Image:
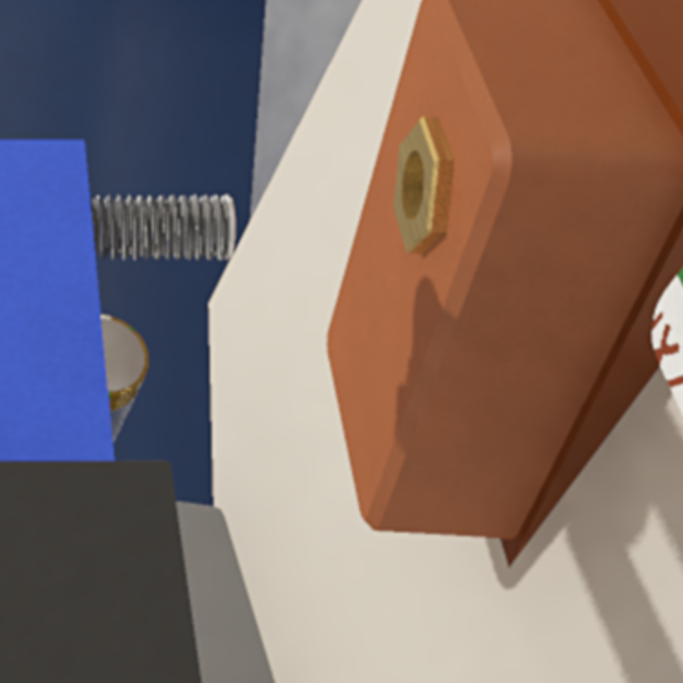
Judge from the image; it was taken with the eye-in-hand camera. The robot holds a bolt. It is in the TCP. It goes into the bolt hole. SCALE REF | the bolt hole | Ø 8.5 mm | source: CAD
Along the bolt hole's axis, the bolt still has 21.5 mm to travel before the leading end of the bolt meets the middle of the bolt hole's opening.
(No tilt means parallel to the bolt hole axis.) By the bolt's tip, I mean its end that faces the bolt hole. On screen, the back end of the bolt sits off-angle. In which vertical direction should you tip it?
Up
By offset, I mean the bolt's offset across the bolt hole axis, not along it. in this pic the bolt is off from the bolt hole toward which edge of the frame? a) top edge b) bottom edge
b
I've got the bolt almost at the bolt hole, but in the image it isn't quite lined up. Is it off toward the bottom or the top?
bottom
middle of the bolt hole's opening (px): [412, 185]
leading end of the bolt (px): [229, 227]
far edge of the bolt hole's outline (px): [401, 185]
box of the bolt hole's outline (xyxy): [401, 150, 424, 220]
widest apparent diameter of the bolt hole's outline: 70 px
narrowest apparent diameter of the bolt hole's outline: 22 px
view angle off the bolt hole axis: 72.8 degrees
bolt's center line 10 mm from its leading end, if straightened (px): [146, 223]
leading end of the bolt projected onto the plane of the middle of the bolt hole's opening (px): [408, 237]
